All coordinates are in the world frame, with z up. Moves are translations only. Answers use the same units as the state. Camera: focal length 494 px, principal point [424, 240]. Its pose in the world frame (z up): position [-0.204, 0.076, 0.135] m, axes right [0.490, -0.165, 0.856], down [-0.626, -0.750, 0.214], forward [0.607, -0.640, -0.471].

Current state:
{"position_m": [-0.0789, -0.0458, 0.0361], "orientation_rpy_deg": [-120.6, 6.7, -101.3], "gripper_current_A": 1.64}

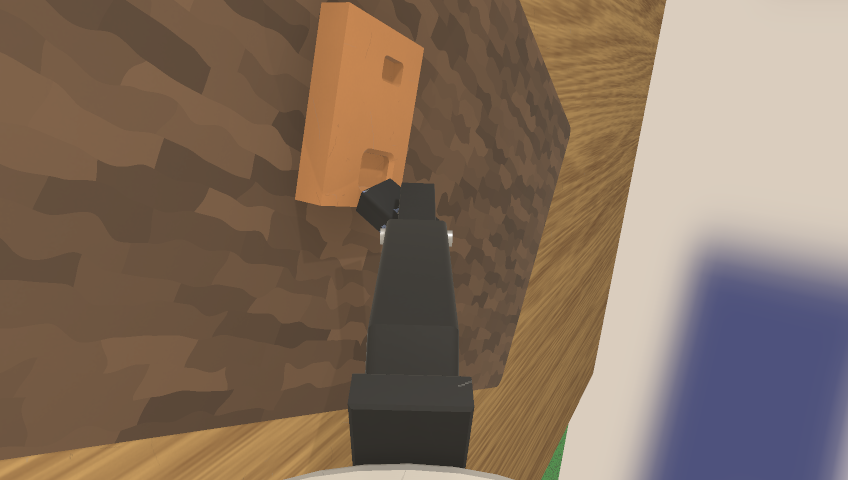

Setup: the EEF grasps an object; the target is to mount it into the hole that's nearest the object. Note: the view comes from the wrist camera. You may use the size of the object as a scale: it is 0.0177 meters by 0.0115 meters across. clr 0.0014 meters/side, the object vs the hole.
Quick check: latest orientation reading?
[-120.6, 6.7, -101.3]
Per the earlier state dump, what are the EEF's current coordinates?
[-0.0789, -0.0458, 0.0361]
